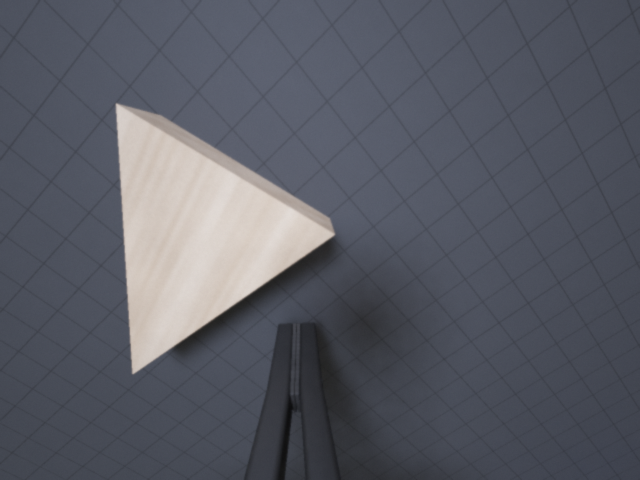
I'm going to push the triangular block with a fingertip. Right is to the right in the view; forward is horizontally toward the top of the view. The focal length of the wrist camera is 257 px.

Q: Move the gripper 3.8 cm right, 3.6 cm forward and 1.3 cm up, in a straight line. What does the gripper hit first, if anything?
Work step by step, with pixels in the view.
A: Path of the gripper's tip: (297, 334) to (398, 270)
Height above the table: 0.6 cm to 1.9 cm
Nothing is in the way.
Answer: Nothing
